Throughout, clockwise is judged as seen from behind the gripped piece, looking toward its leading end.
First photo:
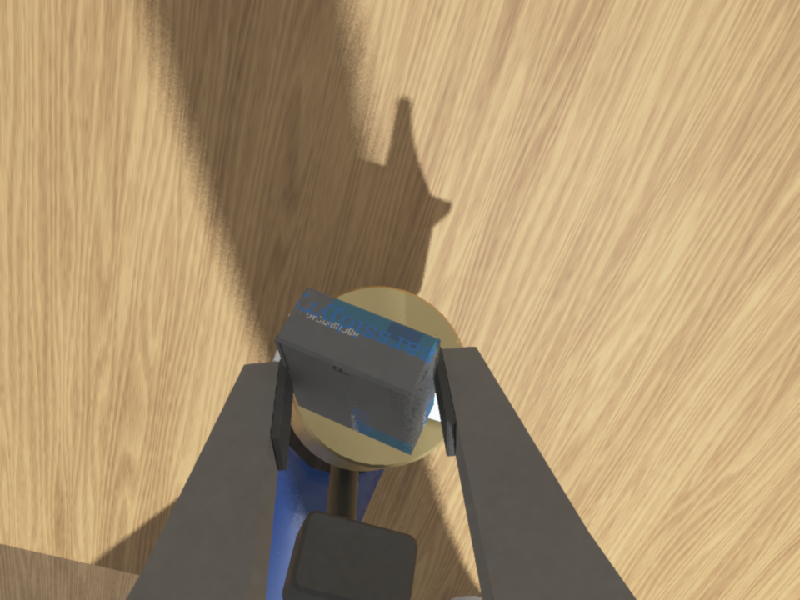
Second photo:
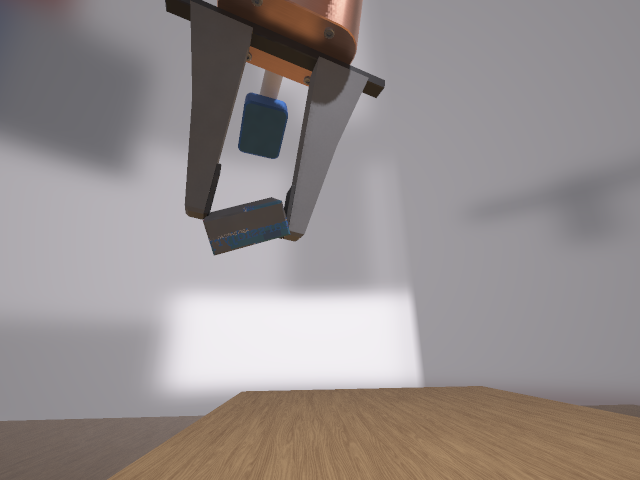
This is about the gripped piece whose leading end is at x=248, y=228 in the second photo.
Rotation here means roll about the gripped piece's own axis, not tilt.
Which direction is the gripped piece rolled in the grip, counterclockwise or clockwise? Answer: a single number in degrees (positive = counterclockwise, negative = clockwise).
-29
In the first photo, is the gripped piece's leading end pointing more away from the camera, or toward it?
away
